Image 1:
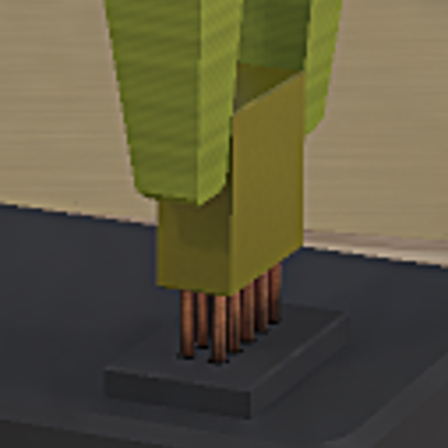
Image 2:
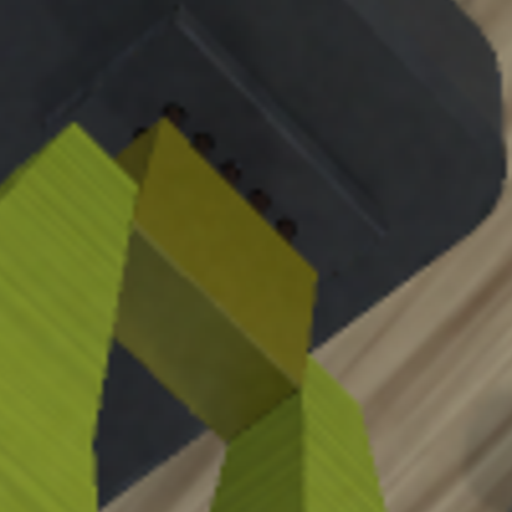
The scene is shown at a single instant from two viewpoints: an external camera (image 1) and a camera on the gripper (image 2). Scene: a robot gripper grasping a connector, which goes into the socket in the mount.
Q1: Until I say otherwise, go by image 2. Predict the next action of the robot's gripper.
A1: It's lined up and straight, so push it straight in.
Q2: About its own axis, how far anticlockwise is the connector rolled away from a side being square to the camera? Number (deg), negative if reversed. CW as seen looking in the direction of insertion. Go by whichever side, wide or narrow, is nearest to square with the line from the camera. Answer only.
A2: -35
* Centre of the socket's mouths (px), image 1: (229, 337)
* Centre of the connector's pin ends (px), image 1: (230, 336)
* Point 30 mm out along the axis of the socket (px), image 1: (231, 51)
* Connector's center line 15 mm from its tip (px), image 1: (232, 195)
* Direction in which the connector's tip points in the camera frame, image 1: [-0.02, 0.92, 0.40]
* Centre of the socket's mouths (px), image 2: (214, 185)
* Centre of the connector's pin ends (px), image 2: (215, 184)
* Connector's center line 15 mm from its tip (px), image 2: (196, 266)
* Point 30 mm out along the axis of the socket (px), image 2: (174, 363)
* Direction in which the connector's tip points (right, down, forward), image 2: [0.07, -0.47, 0.88]
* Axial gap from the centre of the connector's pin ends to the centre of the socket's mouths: 0 mm
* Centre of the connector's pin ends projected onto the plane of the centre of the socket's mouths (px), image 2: (215, 183)
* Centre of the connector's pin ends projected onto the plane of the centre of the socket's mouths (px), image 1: (230, 337)
